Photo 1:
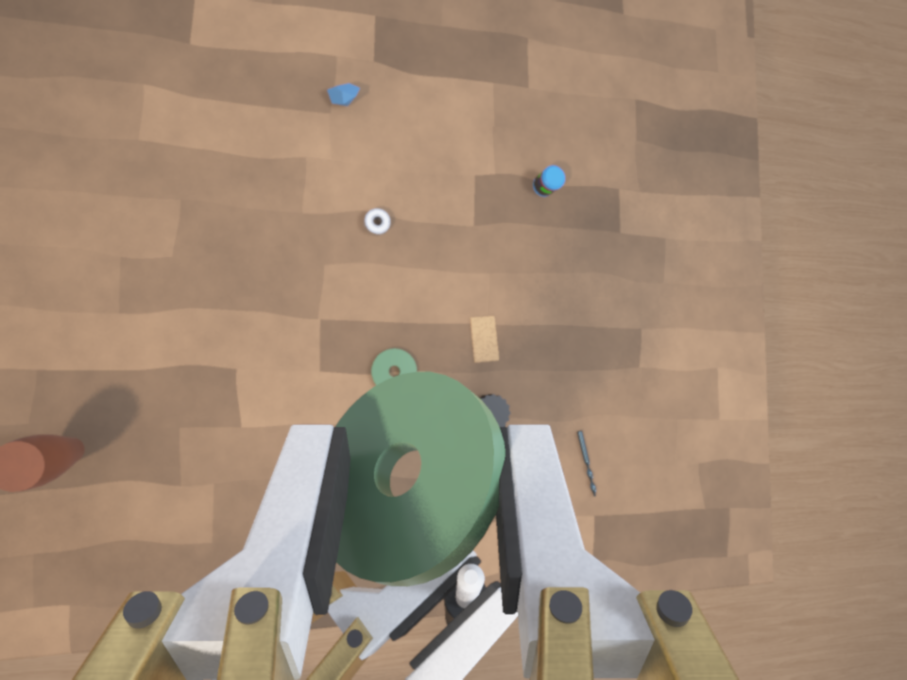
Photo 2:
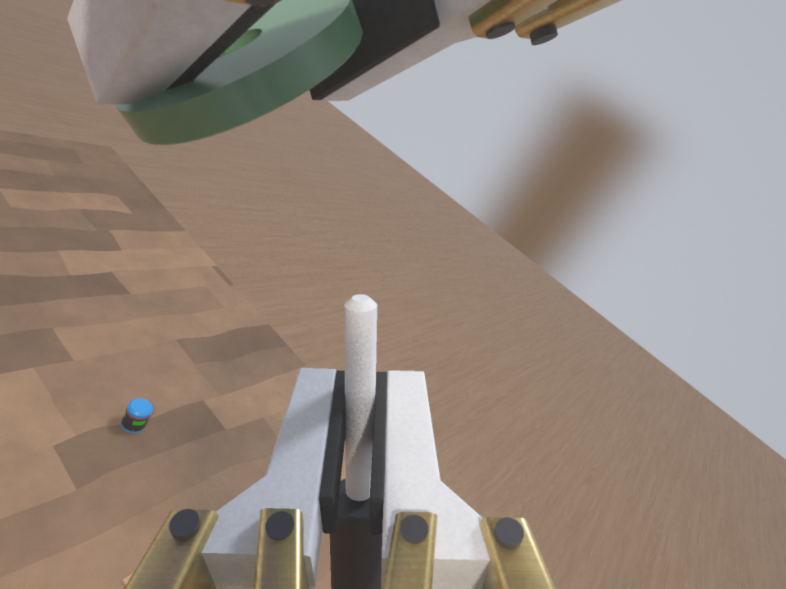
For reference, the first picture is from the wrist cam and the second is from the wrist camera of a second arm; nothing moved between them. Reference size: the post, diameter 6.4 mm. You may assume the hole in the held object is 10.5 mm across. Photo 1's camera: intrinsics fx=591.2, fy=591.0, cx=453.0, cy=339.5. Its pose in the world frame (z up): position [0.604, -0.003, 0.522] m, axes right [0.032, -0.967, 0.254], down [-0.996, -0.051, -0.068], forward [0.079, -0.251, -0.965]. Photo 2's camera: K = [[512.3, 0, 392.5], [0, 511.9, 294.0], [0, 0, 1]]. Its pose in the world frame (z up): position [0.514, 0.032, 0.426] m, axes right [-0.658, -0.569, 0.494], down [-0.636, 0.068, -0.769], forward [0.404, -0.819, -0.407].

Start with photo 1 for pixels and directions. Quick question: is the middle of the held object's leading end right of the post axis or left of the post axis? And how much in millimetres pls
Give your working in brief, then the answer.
Leading end at (412, 476), post at (471, 577)
Gap along the axis ≈ 38.9 mm
Pushed straight on, it lands at (421, 519)
Its miss has a component of 50.3 px left
Scale that way ≈ 4.06 px/mm
Offset = 50.3 / 4.06 = 12.4 mm
So: 12.4 mm left

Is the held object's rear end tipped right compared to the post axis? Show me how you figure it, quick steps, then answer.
Leading end at (412, 476)
10 mm back along its center line: (383, 461)
If it were straight, that would be at (409, 461)
The difference has a component of 26.6 px left
At about 5.55 px/mm, that's 26.6 / 5.55 = 4.8 mm
Its rear end leans asin(4.8 / 10) = 29° that way, so its leading end points right
So: no

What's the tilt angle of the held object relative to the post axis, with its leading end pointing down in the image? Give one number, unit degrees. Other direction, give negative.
2

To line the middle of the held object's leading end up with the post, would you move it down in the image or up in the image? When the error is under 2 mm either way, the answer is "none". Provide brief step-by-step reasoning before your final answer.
Leading end at (412, 476), post at (471, 577)
Gap along the axis ≈ 38.9 mm
Pushed straight on, it lands at (421, 519)
Its miss has a component of 57.7 px up in the image
Scale that way ≈ 4.25 px/mm
Offset = 57.7 / 4.25 = 13.6 mm
So: down

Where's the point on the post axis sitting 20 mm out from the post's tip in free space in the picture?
(474, 565)

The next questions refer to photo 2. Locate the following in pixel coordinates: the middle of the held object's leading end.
(249, 77)

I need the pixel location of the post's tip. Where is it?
(360, 297)

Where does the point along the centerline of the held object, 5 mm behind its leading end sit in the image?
(233, 46)

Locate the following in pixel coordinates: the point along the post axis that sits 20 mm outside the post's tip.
(361, 195)

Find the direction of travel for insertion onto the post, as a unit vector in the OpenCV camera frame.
[-0.03, 0.92, 0.39]

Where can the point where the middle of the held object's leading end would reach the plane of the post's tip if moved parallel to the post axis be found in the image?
(265, 296)
